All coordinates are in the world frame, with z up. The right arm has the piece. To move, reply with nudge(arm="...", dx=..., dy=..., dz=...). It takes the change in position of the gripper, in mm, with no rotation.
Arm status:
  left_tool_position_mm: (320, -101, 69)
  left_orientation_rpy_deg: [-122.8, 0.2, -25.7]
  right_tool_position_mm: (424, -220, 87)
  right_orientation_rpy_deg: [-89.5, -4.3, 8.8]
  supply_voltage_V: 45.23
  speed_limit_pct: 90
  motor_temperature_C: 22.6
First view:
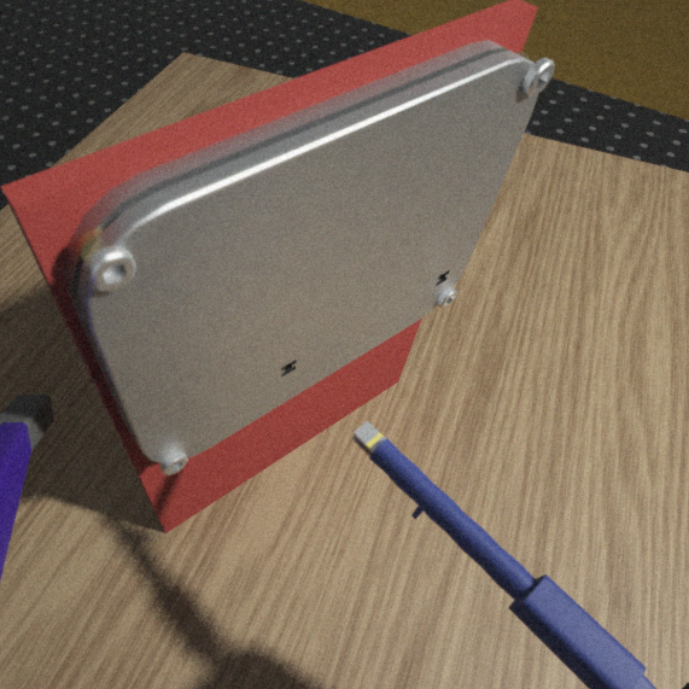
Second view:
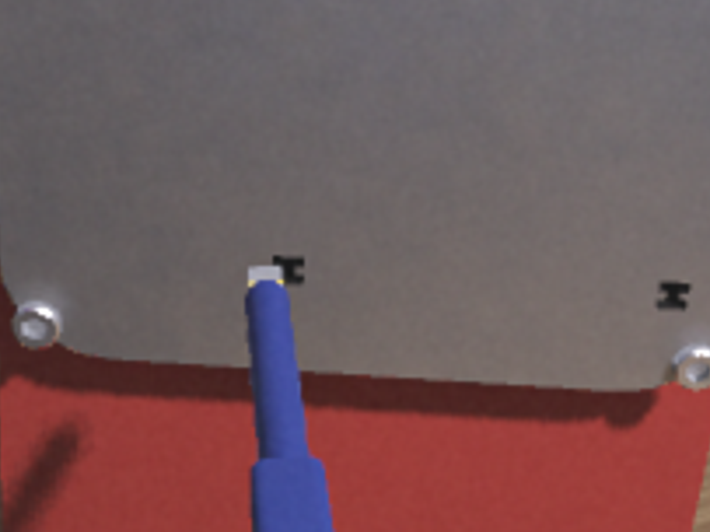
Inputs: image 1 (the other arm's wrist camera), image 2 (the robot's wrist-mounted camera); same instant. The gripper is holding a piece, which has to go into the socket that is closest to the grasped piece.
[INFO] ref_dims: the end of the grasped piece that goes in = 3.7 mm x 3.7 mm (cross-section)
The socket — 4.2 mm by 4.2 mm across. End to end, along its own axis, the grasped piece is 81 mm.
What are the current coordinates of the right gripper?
(424, -220, 87)
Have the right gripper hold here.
nudge(arm="right", dx=0, dy=0, dz=0)
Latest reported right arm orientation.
[-89.5, -4.3, 8.8]
